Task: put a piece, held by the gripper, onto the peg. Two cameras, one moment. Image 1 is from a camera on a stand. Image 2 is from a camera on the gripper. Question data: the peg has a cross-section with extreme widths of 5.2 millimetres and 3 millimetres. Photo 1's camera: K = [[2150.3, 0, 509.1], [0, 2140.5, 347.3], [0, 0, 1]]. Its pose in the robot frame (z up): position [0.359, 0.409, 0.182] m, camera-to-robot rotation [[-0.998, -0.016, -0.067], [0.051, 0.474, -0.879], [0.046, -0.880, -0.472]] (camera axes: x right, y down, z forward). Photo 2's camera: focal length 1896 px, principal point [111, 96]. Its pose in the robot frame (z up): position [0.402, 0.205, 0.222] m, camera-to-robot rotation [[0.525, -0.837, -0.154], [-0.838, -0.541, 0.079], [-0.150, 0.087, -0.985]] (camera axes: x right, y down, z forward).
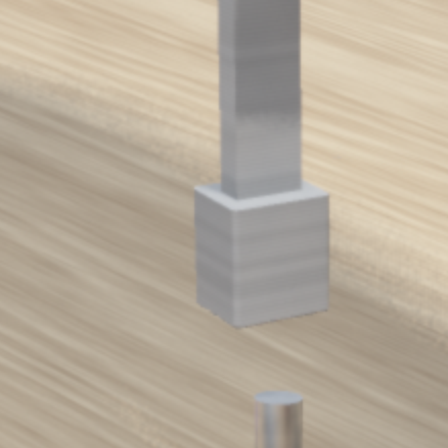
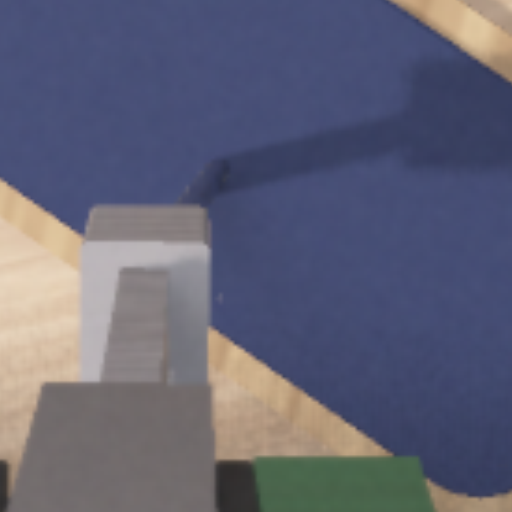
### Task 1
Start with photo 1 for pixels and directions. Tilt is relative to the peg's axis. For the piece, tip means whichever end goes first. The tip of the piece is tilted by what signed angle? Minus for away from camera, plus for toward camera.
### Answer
+7°
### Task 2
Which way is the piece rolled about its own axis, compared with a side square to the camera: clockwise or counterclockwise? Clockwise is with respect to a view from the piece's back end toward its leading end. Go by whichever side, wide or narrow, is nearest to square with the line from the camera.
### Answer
Counterclockwise
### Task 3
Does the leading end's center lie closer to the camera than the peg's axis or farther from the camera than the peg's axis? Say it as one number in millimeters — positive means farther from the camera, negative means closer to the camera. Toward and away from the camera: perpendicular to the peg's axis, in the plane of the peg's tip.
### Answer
0.9
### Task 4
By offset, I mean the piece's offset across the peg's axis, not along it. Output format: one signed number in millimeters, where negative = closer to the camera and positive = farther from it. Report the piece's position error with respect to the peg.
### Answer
0.9
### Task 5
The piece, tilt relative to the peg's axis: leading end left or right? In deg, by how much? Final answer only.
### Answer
0°
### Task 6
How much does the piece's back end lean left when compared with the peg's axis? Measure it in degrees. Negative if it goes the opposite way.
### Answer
0
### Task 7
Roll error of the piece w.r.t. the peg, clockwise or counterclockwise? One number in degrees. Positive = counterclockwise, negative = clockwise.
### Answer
34
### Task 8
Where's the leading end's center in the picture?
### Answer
[262, 307]
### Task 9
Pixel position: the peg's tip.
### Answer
[278, 397]
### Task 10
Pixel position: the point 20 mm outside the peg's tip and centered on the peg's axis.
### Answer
[277, 228]
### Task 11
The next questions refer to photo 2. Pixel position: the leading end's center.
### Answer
[149, 276]
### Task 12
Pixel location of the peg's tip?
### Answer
[147, 265]
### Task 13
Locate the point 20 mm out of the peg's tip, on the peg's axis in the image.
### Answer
[111, 312]
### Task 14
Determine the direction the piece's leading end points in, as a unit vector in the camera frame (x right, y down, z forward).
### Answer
[0.05, -0.14, 0.99]
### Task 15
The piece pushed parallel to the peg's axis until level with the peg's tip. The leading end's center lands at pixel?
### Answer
[165, 254]
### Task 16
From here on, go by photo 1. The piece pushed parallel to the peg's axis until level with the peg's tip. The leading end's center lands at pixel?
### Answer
[263, 393]
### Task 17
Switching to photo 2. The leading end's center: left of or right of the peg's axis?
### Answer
Right
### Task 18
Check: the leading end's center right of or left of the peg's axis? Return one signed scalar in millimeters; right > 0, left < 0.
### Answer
1.5
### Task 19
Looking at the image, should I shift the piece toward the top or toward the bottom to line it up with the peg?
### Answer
Shift it toward the bottom of the image.
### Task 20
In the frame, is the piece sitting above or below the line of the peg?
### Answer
Above
